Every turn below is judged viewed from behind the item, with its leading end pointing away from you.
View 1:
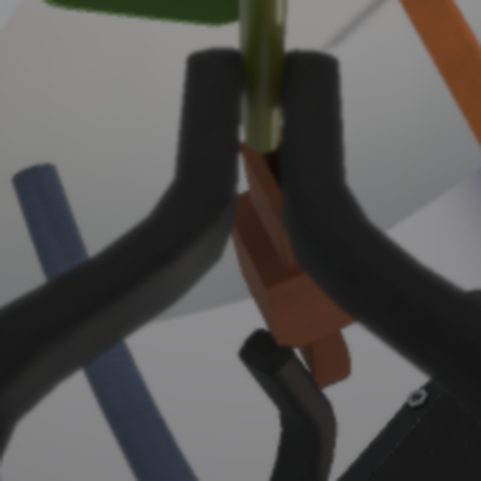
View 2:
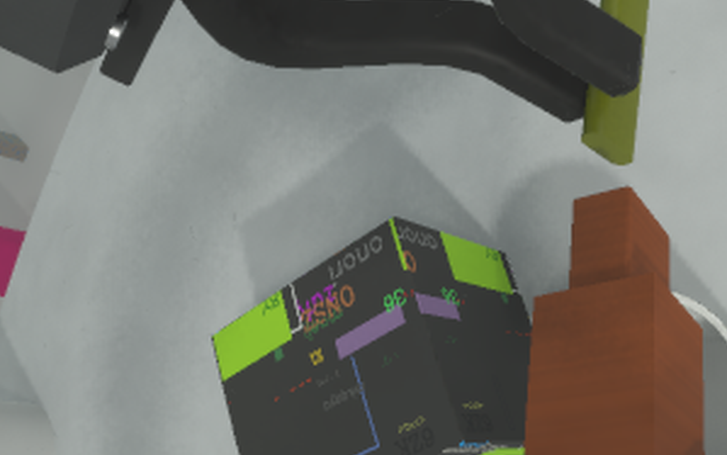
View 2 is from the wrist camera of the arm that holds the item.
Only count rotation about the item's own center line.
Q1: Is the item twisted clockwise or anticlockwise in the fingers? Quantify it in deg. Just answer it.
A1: Anticlockwise, 25°
